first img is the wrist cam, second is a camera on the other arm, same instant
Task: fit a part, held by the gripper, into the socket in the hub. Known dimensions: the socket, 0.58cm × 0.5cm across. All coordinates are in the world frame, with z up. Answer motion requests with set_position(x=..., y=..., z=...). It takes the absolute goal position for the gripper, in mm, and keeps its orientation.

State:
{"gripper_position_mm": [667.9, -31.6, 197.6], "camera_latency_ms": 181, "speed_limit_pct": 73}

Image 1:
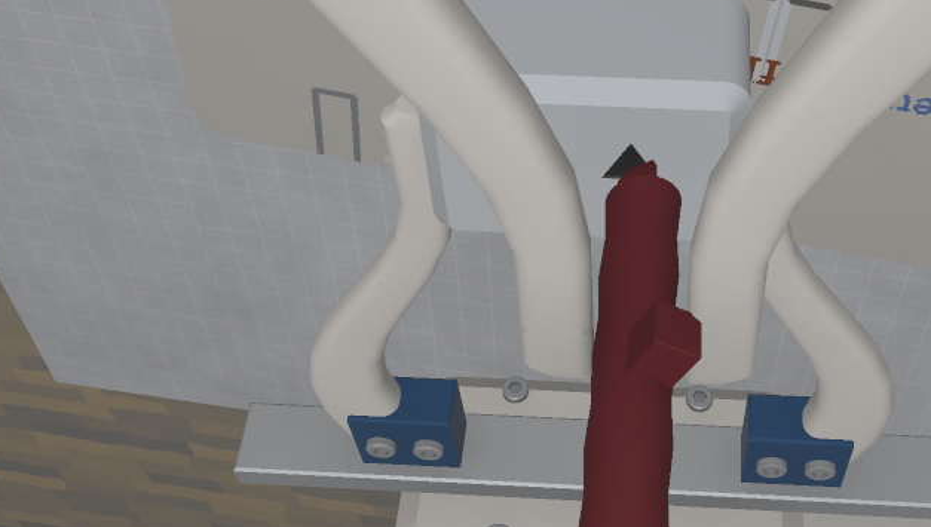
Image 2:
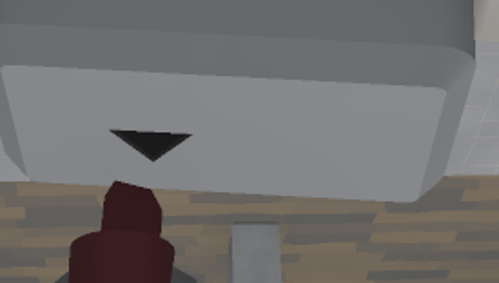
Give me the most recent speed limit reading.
73%
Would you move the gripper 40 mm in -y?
set_position(x=667.9, y=-71.6, z=197.6)
